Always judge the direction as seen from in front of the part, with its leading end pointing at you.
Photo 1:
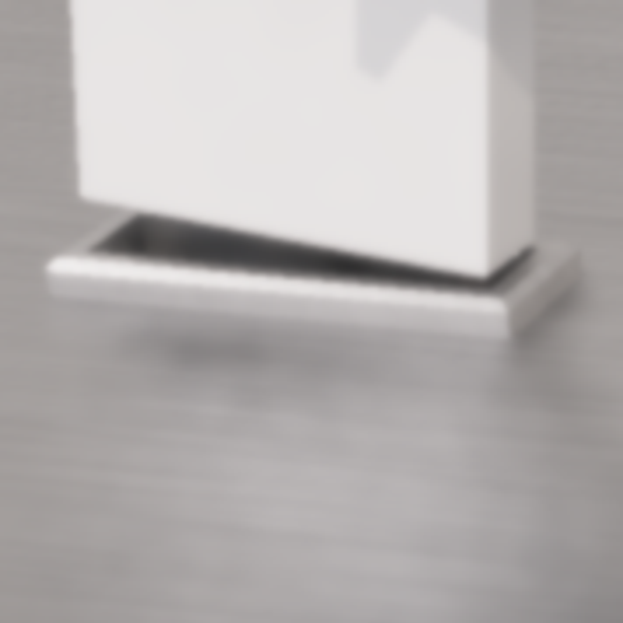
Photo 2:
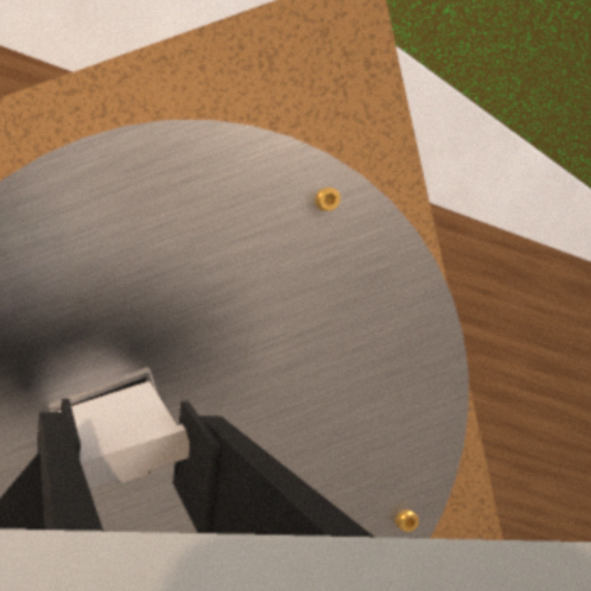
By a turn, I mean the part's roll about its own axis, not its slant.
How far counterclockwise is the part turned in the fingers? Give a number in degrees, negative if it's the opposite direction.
-20.7
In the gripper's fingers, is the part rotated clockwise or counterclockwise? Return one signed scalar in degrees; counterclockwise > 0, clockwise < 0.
-20.7
